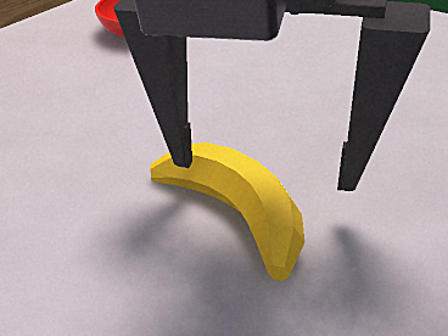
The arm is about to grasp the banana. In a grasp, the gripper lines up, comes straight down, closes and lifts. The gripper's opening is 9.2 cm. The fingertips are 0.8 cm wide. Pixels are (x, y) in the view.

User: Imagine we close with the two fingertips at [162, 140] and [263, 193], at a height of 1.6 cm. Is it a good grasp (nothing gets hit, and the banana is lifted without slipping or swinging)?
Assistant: No.
